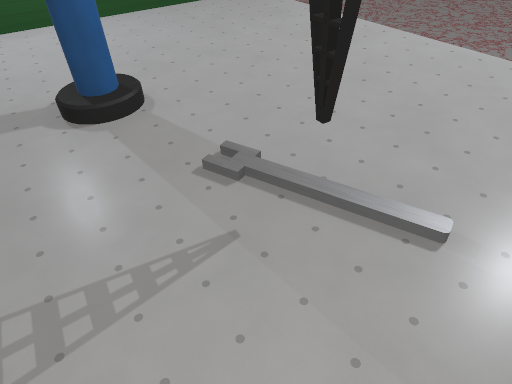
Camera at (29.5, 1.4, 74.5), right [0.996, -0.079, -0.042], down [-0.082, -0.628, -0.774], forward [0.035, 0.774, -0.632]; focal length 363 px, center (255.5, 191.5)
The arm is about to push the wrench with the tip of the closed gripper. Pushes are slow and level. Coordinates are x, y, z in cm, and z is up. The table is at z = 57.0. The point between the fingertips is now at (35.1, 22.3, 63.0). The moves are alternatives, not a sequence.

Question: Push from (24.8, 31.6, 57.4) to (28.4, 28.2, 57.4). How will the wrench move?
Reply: It slides along with almost no turn.

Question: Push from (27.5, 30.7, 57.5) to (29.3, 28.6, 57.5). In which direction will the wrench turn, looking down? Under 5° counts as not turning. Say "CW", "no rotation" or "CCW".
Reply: no rotation

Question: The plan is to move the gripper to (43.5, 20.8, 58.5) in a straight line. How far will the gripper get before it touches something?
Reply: All the way
